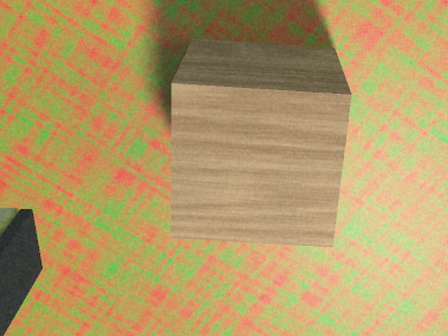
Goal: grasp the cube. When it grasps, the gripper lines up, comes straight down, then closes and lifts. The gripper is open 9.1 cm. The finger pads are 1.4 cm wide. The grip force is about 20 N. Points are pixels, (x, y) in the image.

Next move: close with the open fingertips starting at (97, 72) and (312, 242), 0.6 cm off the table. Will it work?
No
